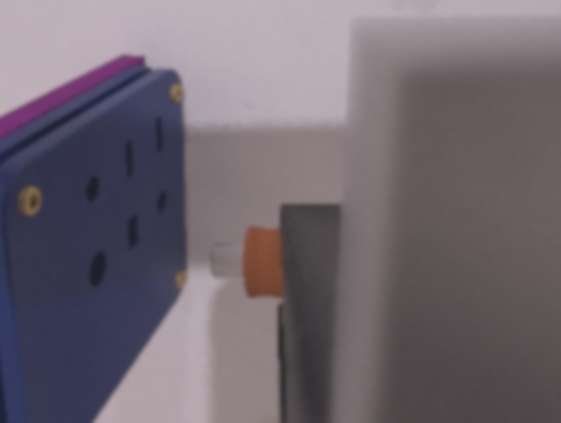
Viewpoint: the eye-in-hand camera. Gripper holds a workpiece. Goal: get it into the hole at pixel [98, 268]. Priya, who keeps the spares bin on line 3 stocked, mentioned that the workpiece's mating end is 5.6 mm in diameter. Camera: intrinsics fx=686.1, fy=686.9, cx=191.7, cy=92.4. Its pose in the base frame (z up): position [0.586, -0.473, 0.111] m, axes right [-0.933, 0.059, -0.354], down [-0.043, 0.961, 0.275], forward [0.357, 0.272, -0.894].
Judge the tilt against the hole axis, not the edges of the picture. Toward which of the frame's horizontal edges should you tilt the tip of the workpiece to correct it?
Toward the top edge

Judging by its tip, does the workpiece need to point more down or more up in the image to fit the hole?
up

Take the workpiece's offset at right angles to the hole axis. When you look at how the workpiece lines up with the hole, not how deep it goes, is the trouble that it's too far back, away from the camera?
No

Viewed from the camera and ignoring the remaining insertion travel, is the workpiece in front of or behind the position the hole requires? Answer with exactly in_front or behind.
in_front

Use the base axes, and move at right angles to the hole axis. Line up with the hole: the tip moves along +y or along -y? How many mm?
+y, 6.2 mm

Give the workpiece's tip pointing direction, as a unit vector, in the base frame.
[0.99, 0.06, 0.08]

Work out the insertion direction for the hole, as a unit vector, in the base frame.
[1.00, -0.04, 0.00]

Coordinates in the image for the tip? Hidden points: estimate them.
(214, 260)

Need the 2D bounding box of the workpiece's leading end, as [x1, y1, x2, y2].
[209, 242, 218, 277]

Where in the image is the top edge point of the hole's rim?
(101, 250)

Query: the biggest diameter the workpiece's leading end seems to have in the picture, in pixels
35 px

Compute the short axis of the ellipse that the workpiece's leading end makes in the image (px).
9 px

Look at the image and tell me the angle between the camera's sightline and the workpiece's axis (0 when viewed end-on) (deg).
74°

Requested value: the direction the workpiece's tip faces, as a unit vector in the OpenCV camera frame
[-0.95, 0.04, 0.30]

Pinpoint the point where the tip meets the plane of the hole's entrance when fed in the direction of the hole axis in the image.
(94, 239)

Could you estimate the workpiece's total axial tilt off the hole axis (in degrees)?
8°
